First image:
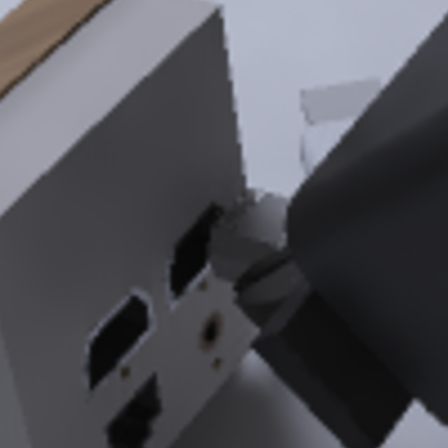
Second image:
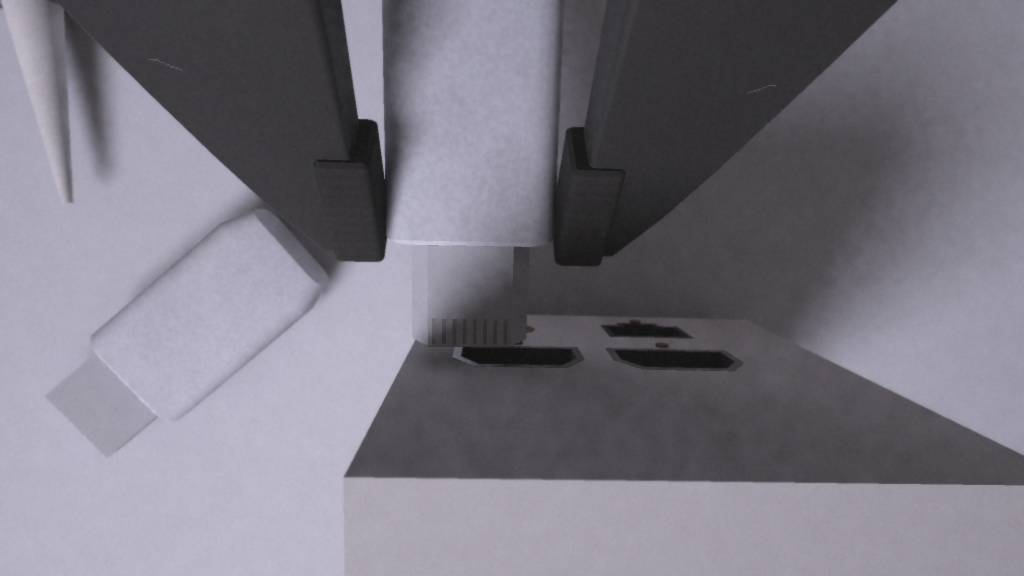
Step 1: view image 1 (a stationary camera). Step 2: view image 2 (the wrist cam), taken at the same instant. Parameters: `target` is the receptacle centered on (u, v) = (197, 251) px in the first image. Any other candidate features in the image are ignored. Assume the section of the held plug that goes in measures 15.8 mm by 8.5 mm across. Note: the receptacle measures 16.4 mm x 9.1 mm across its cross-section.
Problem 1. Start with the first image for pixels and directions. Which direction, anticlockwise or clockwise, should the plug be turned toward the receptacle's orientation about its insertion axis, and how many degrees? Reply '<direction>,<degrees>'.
clockwise,2
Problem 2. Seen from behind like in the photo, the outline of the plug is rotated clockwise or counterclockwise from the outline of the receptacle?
counterclockwise
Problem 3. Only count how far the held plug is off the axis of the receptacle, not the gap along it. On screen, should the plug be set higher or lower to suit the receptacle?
lower
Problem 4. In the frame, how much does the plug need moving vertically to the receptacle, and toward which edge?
5 mm, toward the bottom edge
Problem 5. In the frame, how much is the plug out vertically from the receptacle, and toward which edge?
5 mm, toward the top edge
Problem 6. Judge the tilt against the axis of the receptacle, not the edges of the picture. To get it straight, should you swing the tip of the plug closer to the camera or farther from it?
closer
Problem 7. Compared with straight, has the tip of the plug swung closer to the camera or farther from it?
farther
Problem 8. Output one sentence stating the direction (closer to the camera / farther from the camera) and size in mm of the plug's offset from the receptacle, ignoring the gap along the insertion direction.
The plug is 4 mm farther from the camera.
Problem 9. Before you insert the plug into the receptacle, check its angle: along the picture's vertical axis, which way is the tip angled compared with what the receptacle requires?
Down
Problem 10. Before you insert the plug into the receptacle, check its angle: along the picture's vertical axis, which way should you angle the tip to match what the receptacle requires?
Up
